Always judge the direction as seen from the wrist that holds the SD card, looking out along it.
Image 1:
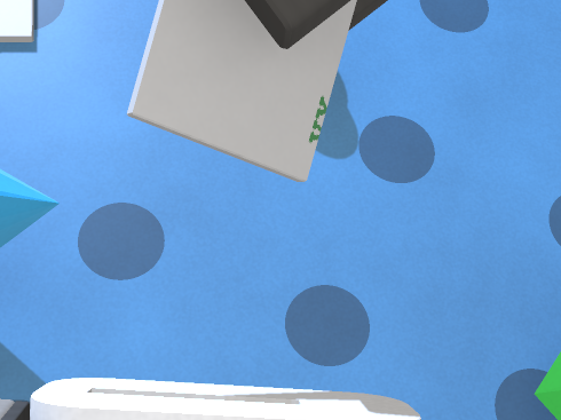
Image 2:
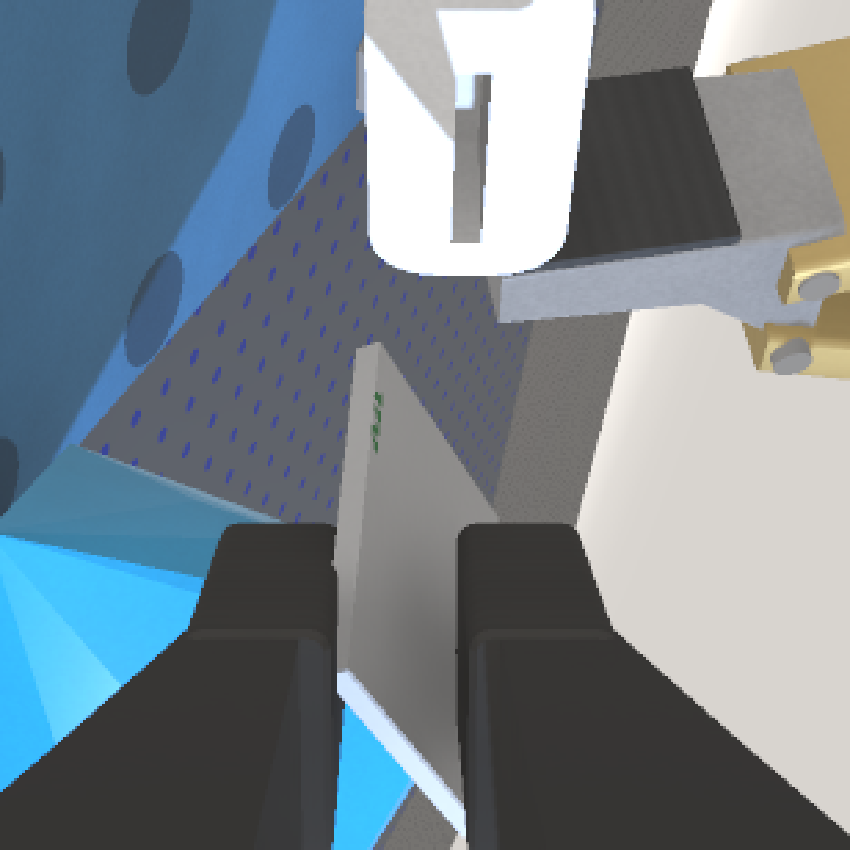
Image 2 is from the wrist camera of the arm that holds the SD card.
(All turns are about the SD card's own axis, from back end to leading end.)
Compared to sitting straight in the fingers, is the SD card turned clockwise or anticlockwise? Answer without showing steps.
Anticlockwise
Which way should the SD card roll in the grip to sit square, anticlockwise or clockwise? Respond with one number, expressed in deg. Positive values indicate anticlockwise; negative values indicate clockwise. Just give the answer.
-26
